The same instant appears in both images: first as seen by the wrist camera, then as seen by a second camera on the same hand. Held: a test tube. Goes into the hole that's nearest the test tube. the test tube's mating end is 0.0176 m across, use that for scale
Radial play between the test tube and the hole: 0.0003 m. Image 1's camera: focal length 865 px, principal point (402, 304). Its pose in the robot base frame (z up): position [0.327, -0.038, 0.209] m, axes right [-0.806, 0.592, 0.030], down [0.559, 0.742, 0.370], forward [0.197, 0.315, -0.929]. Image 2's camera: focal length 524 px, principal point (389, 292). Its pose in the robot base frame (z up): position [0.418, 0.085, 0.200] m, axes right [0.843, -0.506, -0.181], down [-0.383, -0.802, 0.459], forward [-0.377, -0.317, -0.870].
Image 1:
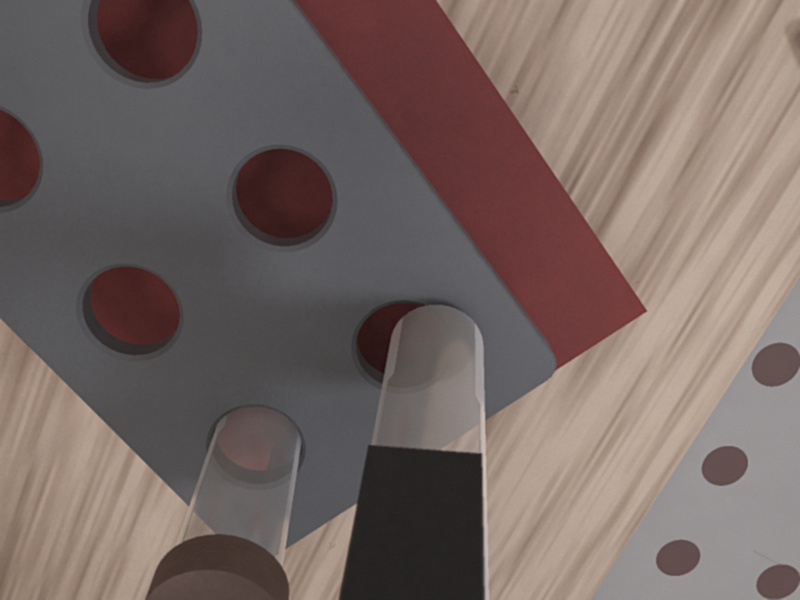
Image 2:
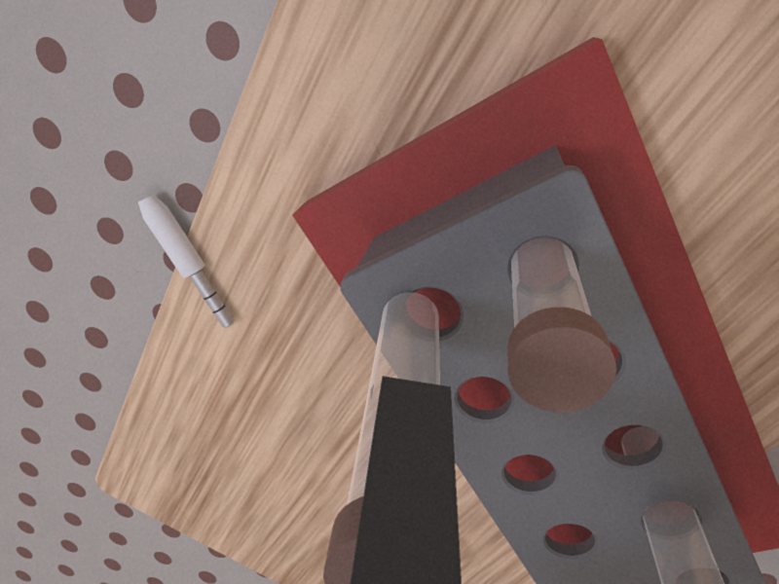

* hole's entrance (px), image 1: (402, 348)
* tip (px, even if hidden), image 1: (436, 344)
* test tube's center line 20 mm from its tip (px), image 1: (432, 398)
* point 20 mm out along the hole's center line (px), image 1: (406, 397)
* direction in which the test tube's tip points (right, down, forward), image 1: [0.07, -0.42, 0.90]
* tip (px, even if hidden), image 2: (410, 316)
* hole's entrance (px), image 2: (431, 314)
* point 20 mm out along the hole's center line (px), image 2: (423, 350)
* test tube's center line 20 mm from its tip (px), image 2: (407, 349)
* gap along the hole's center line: 1.1 mm
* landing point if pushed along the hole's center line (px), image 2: (411, 314)
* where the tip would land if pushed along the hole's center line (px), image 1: (436, 341)
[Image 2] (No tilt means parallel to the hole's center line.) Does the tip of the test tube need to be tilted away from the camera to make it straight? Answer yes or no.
no
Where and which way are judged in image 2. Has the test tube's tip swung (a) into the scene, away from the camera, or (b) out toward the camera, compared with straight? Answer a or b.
a
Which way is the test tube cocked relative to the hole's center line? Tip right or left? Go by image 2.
left
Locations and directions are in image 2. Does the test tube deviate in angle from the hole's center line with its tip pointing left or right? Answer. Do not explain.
left
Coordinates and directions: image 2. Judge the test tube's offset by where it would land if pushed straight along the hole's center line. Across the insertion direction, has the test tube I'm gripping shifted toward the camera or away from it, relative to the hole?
It has shifted away from the camera.
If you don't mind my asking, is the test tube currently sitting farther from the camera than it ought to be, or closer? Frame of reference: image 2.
farther
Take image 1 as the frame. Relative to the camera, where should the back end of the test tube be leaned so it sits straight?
Toward the camera
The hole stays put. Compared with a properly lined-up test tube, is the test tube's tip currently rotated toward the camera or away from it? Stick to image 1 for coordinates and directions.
The tip is rotated 3° toward the camera.
